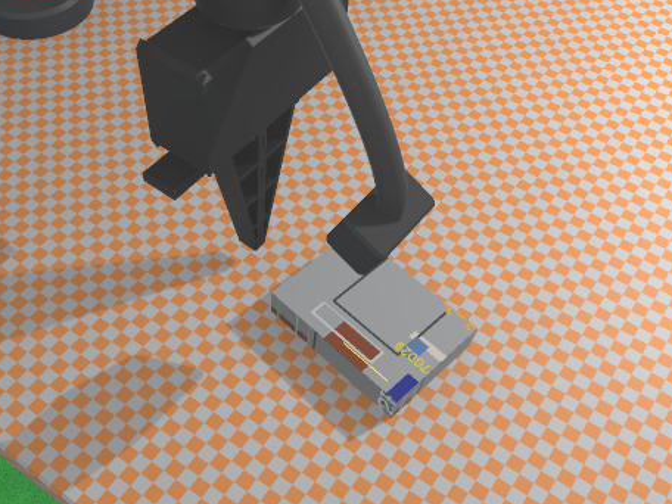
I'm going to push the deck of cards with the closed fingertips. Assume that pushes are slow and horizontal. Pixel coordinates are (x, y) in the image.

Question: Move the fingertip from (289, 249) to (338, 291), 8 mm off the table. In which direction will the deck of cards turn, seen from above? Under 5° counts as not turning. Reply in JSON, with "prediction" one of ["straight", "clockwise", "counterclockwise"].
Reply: {"prediction": "straight"}
